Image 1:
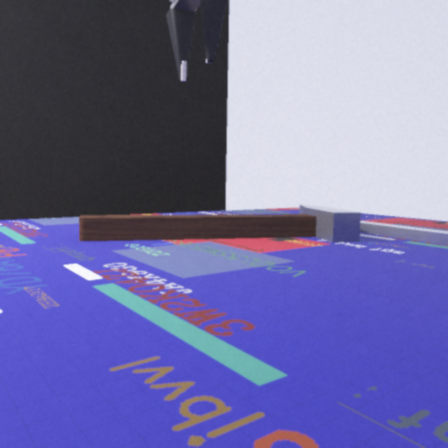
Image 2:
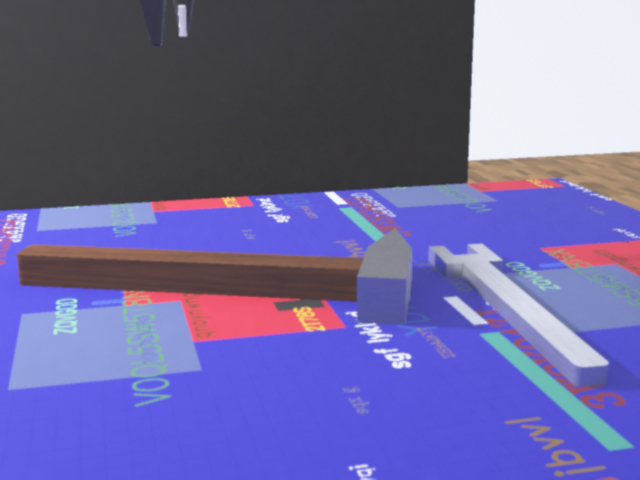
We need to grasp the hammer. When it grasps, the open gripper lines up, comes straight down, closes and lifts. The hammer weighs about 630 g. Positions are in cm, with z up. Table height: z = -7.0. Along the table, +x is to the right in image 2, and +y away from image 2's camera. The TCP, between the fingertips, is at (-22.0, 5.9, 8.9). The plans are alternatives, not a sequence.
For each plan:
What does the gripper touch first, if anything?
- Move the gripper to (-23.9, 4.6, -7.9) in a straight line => The table
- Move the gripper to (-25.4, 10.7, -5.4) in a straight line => The hammer
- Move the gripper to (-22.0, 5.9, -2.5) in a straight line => Nothing
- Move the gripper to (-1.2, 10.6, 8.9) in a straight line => Nothing
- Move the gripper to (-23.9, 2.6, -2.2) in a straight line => Nothing
